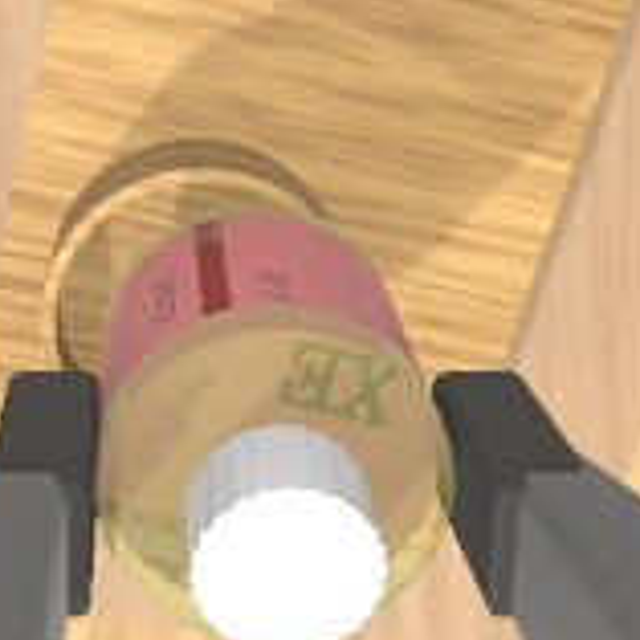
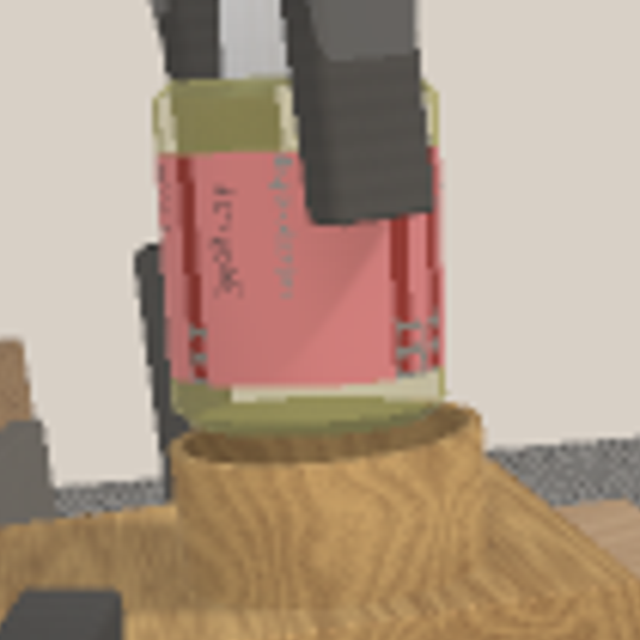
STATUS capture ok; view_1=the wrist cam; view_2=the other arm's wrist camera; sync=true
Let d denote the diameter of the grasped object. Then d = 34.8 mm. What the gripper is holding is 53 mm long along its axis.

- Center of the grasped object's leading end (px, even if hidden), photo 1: (247, 331)
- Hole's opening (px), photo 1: (200, 325)
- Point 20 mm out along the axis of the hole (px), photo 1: (207, 386)
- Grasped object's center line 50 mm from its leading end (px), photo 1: (285, 554)
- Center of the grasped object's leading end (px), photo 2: (311, 414)
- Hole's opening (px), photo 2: (326, 430)
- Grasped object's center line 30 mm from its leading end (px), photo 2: (299, 174)
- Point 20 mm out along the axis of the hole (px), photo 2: (308, 269)
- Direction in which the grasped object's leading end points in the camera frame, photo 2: [0.03, 0.97, 0.25]
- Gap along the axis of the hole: 1 mm
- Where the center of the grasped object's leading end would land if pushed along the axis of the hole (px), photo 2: (312, 423)
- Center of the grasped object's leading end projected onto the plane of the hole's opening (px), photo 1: (247, 328)
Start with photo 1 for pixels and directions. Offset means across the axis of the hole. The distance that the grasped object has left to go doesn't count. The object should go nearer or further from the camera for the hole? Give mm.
Nearer, 1 mm.
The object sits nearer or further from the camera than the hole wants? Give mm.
Further, 1 mm.
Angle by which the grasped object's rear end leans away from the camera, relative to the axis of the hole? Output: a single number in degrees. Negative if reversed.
3.6
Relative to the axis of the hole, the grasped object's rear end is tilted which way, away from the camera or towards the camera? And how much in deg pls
Away, 3.6 degrees
